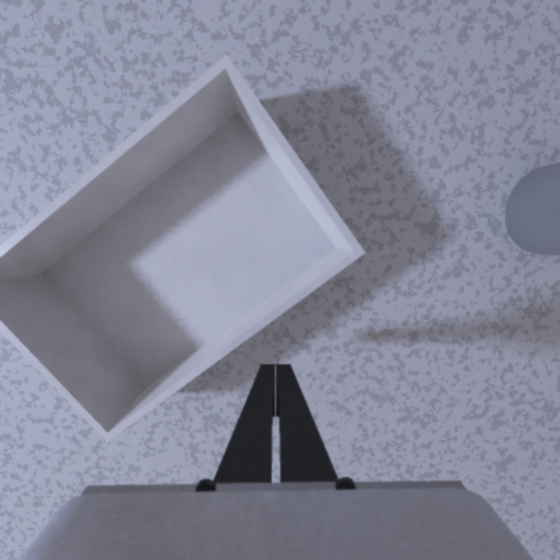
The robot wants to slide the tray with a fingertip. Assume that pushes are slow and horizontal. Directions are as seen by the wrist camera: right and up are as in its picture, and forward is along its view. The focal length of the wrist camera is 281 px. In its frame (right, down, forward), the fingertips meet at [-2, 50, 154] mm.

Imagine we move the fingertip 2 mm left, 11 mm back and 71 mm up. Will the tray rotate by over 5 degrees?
Yes

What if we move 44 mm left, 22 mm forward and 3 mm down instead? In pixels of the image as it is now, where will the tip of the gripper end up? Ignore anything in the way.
[206, 363]
